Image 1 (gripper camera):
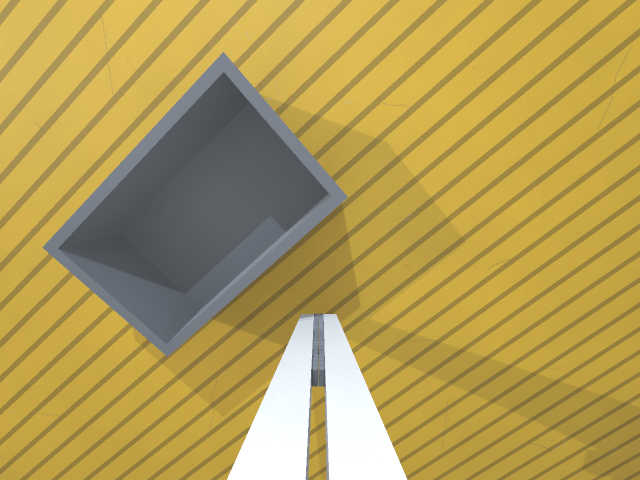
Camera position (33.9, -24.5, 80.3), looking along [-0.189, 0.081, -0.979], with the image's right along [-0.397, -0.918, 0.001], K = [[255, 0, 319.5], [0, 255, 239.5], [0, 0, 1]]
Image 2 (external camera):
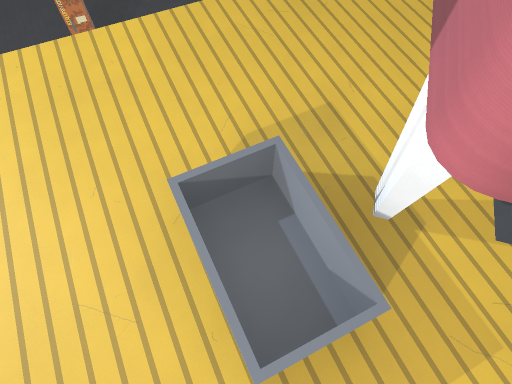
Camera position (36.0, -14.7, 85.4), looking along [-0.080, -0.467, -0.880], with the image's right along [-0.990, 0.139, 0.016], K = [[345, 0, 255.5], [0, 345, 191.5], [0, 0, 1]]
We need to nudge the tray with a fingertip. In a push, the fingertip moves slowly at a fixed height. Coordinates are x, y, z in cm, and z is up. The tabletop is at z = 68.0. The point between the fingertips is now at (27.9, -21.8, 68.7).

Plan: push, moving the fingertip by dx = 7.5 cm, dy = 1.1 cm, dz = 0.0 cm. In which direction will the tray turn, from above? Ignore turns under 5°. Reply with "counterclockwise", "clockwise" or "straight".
counterclockwise

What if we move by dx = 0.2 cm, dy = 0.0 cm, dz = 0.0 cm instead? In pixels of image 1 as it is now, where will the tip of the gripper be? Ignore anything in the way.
(316, 315)

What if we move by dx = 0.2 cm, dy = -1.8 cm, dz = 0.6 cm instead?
(353, 309)

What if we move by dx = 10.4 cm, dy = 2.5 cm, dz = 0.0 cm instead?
(169, 139)

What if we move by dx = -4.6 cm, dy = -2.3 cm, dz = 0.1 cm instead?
(394, 378)
